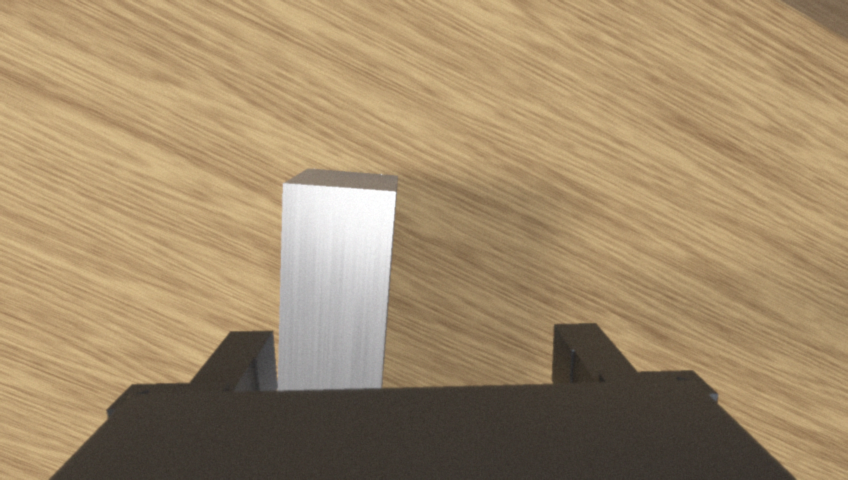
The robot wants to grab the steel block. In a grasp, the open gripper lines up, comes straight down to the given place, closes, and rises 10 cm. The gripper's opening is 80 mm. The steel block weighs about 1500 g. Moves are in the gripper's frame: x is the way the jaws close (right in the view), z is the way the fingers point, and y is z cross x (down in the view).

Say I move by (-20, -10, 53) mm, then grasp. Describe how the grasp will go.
It swings in the fingers, since they grip too far from its center of mass.
